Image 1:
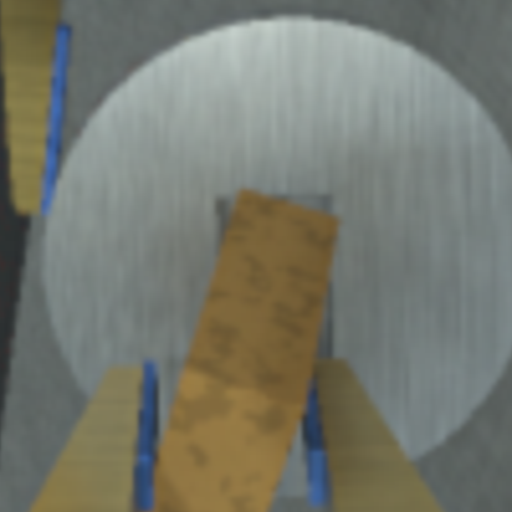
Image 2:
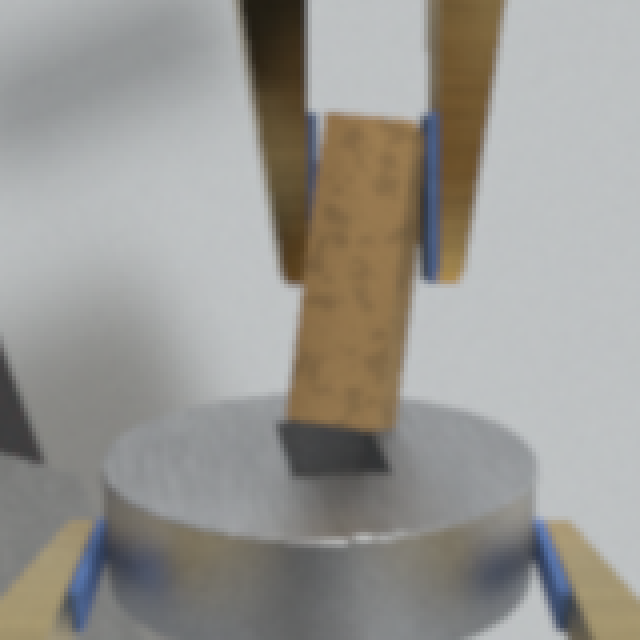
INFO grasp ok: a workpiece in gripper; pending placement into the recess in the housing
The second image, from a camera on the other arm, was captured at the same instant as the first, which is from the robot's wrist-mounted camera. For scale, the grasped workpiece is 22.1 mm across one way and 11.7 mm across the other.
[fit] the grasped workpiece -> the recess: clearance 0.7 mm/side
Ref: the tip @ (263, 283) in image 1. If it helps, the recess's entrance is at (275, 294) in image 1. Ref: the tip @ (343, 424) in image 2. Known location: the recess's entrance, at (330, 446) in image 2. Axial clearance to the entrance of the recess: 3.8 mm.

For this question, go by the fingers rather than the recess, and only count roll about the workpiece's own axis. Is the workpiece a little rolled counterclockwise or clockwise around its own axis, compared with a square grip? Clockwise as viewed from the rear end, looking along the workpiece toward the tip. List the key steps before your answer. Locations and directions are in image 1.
Across its tip, its midline runs from (214, 268) to (312, 298)
Square in the fingers, that would run from (213, 281) to (314, 286)
So it's rolled about 17° clockwise
=> clockwise
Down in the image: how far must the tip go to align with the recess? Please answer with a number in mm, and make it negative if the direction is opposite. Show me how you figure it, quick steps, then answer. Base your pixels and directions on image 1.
Tip at (263, 283), recess at (275, 294)
Gap along the axis ≈ 3.8 mm
Pushed straight in, it lands at (262, 276)
Its miss has a component of 18.6 px up in the image
Scale that way ≈ 8.36 px/mm
Offset = 18.6 / 8.36 = 2.2 mm
=> +2.2
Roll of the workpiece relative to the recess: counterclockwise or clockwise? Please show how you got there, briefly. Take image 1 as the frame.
Across its tip, its midline runs from (214, 268) to (312, 298)
Matched to the recess, that would run from (213, 282) to (314, 285)
So it's rolled about 18° clockwise
=> clockwise
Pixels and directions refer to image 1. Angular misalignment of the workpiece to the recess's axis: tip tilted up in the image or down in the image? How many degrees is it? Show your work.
Tip at (263, 283)
30 mm back along its center line: (227, 428)
If it were straight, that would be at (276, 355)
The difference has a component of 76.9 px down in the image
At about 9.73 px/mm, that's 76.9 / 9.73 = 7.9 mm
Its rear end leans asin(7.9 / 30) = 15° that way, so its tip points up in the image
=> up, 15°
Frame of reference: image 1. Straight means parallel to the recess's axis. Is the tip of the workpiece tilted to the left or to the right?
The tip is tilted to the right.
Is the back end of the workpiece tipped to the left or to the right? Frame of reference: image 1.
left
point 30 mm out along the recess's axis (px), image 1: (289, 366)
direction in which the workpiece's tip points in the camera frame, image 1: [0.12, -0.41, 0.90]
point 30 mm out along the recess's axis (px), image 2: (330, 226)
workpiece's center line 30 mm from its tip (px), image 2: (372, 201)
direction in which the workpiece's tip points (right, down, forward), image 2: [-0.13, 0.99, -0.02]
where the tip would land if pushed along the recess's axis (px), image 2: (343, 451)
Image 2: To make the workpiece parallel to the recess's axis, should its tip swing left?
no
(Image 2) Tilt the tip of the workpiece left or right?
Right
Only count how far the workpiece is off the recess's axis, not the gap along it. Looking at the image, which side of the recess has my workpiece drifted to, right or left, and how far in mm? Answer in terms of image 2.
Right, 1.7 mm
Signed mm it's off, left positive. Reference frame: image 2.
-1.7 mm
